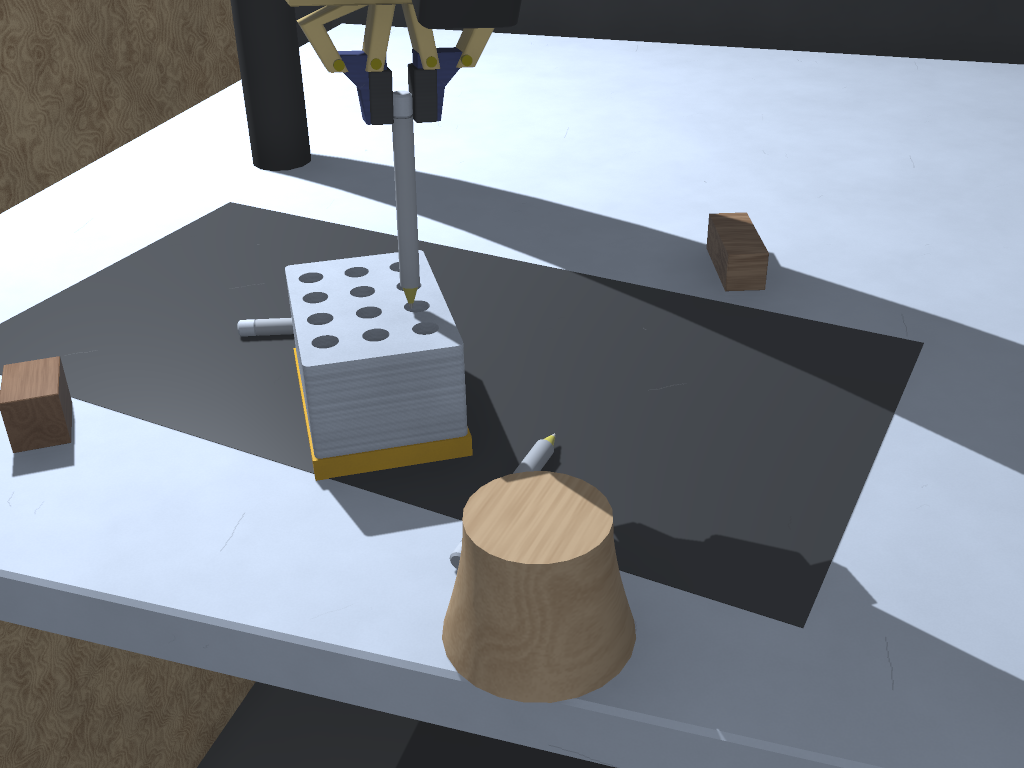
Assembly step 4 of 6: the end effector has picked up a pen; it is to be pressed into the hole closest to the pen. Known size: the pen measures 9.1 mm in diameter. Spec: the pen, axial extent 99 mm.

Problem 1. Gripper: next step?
Swing the pen's top 2 deg closer to the camera, pivoting on its bottom. Shift the pen 2.7 mm right and 1.9 mm farther from the camera. Then guide it straight in.
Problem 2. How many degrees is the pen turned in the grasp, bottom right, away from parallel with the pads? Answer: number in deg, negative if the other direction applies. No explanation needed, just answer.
+1
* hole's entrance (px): [416, 306]
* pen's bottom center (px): [411, 308]
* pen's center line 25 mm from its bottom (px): [408, 257]
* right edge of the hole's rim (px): [429, 305]
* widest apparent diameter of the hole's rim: 26 px
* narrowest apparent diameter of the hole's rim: 12 px
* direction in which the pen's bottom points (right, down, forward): [0.00, 0.88, 0.48]
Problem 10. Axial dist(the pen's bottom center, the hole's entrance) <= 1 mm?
yes
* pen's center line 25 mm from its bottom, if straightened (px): [407, 258]
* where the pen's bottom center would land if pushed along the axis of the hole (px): [411, 308]
